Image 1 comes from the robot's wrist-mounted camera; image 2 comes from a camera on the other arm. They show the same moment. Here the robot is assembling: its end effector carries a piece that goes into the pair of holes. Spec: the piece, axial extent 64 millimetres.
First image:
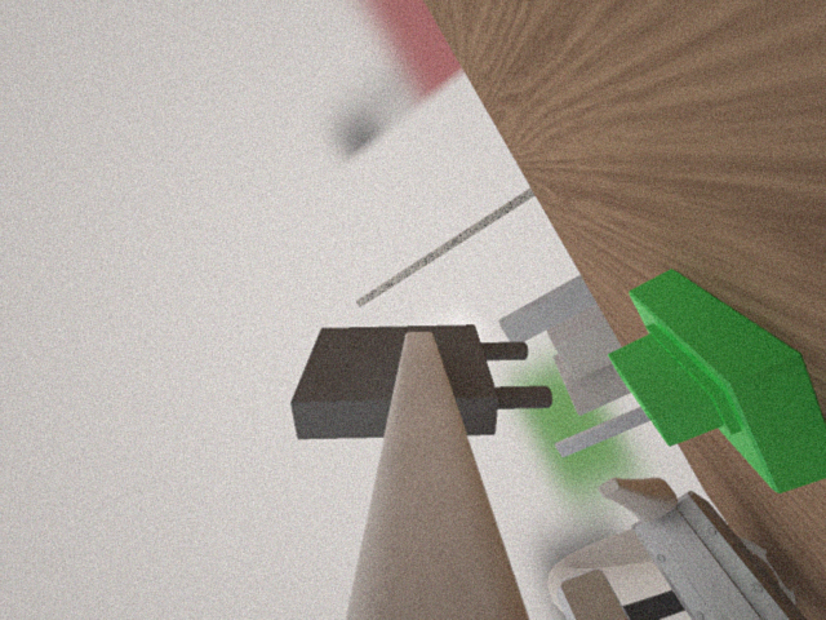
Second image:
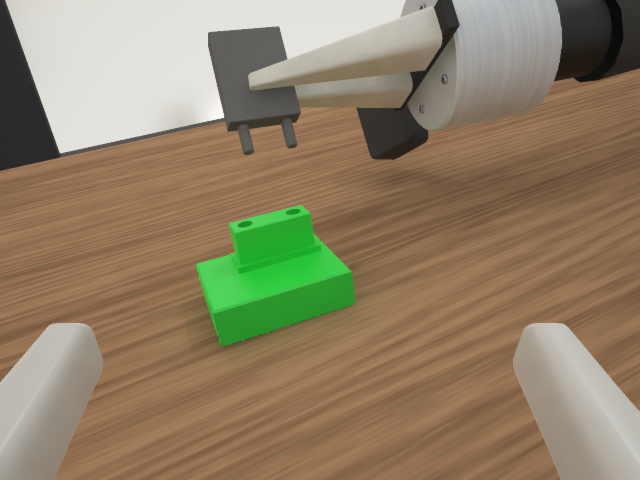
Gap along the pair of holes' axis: 2.01 cm
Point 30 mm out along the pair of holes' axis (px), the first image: (551, 432)
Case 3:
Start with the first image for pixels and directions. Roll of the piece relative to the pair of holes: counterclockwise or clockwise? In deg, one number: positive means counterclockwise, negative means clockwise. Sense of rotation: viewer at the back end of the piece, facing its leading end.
-1
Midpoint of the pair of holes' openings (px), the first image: (634, 396)
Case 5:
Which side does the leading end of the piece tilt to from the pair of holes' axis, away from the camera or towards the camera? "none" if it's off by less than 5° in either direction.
Away
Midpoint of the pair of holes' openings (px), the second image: (269, 217)
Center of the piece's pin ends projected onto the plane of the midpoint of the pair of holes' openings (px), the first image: (605, 337)
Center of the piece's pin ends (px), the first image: (536, 371)
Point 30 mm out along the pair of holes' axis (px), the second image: (257, 152)
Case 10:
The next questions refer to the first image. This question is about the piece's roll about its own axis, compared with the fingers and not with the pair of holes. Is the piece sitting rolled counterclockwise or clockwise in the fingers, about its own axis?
Counterclockwise
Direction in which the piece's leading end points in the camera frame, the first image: [1.00, -0.02, 0.00]
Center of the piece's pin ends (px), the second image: (270, 150)
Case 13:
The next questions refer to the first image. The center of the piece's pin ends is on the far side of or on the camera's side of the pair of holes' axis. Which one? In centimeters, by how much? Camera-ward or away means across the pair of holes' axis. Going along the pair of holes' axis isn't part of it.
3.51 cm to the camera's side
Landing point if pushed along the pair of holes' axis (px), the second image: (277, 187)
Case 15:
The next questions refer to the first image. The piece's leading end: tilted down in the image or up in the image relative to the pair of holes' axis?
Down
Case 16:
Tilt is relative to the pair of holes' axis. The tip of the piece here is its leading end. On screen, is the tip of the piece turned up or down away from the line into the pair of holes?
down
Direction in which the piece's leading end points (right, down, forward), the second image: [0.24, 0.96, -0.15]
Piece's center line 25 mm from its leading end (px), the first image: (447, 373)
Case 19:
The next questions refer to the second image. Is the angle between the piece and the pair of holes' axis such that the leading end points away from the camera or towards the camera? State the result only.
Towards
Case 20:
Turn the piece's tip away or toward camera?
away
